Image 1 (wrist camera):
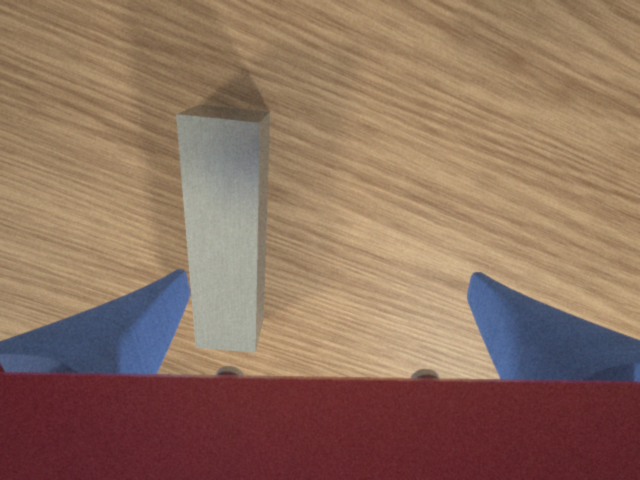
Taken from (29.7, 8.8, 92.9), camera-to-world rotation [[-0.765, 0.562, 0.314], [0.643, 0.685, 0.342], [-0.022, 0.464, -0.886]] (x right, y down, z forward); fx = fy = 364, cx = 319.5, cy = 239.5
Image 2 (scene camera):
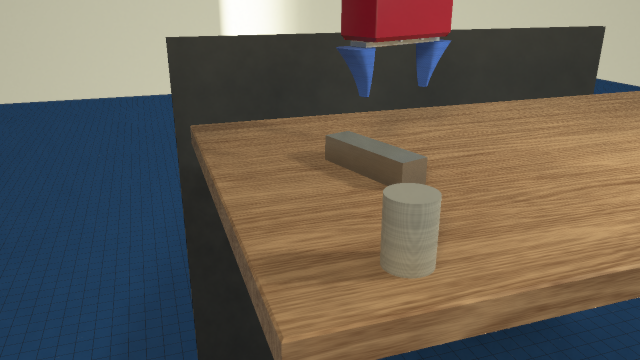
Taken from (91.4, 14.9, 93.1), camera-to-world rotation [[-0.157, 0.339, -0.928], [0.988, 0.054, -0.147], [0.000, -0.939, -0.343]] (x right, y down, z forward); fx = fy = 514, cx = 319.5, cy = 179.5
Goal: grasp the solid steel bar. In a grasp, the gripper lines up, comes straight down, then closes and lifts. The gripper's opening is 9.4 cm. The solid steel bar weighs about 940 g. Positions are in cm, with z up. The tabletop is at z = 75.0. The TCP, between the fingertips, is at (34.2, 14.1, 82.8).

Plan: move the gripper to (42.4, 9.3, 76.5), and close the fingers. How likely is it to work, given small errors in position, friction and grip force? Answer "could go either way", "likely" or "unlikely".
unlikely

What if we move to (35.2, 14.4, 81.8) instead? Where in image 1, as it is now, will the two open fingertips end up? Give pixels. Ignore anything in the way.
(184, 286) and (437, 288)

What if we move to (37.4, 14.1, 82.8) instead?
(131, 328) and (389, 332)
